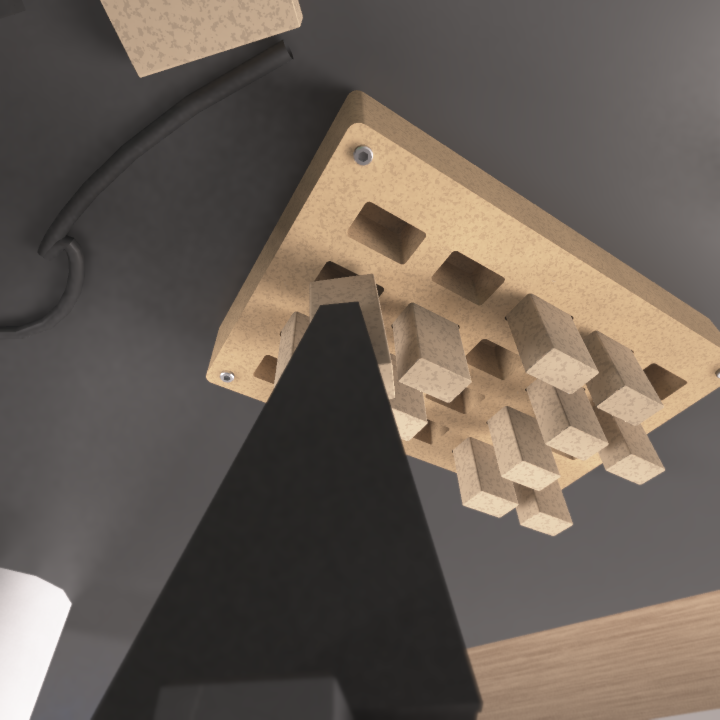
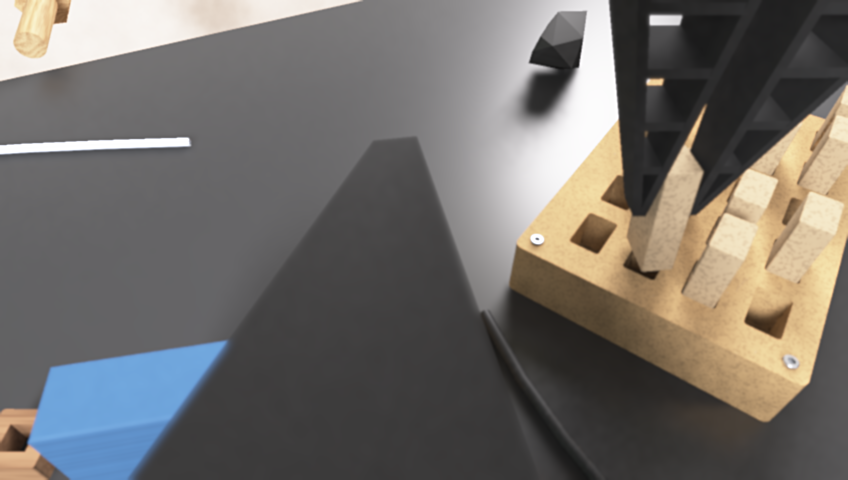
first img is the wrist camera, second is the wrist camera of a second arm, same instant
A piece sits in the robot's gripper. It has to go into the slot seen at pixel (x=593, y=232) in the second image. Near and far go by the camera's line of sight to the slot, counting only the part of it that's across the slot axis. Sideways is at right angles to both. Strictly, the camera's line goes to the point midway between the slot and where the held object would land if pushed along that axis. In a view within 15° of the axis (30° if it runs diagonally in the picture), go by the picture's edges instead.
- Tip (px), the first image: (343, 293)
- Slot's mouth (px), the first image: (386, 234)
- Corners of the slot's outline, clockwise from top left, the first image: (367, 199), (428, 234), (403, 265), (344, 234)
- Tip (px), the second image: (648, 252)
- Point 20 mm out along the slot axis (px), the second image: (608, 187)
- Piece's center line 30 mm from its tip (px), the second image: (669, 175)
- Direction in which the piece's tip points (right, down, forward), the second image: [0.08, 0.73, 0.68]
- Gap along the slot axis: 3.2 mm
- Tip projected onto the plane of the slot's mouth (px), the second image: (645, 258)
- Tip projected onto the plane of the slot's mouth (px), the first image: (344, 286)

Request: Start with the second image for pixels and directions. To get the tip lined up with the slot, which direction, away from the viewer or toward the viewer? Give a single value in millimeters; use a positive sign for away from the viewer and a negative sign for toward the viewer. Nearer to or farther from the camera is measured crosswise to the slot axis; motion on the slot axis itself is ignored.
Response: 3.6

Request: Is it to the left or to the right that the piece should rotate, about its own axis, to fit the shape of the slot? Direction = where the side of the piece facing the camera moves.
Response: Left

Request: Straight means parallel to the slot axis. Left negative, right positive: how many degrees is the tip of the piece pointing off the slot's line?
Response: 6°

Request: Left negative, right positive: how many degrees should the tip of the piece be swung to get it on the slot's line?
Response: -6°
